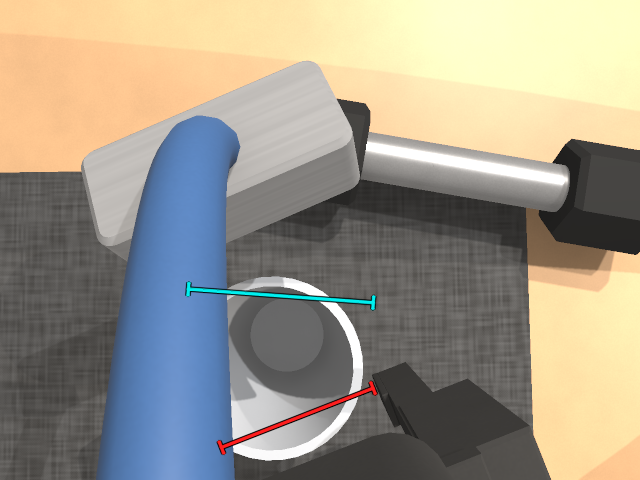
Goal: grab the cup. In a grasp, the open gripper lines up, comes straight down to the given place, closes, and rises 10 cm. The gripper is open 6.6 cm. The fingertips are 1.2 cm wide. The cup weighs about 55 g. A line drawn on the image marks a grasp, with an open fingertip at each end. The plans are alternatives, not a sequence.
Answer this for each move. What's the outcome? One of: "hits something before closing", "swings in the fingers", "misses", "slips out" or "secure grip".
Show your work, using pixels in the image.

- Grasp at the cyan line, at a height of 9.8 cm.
Open fingertips: [188, 289] and [373, 302]
Way in: clear.
Between the pads: nothing. They close 0.3 cm short of it.
Answer: misses

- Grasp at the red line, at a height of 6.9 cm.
Open fingertips: [221, 447] and [373, 388]
Way in: clear.
The fingers overlap it by 2.6 cm from their tips.
They meet a corner or a slope.
That's too steep for friction to hold.
Answer: slips out
